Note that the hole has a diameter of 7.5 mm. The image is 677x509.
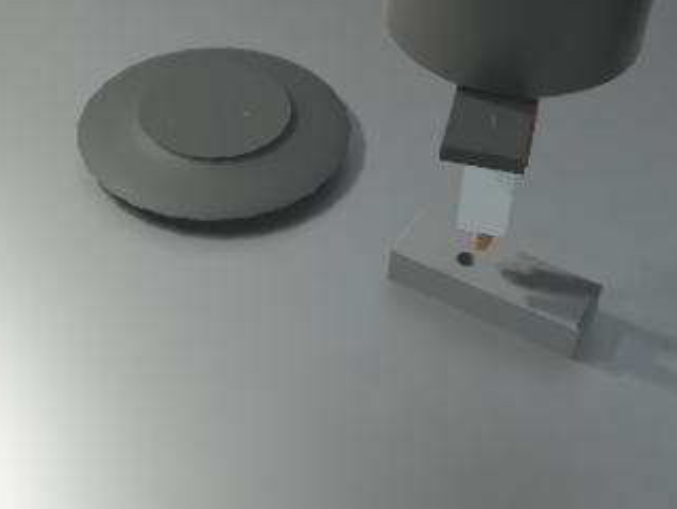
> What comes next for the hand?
Swing the held workpiece's rear end 3° away from the camera, pivoting on its tip. Move the held workpiece 4.0 mm left and 2.2 mm away from the camera. Then guide it straight in.
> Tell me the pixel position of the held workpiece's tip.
(480, 245)
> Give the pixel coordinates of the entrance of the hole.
(466, 259)
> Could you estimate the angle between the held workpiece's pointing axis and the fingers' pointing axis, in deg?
4°
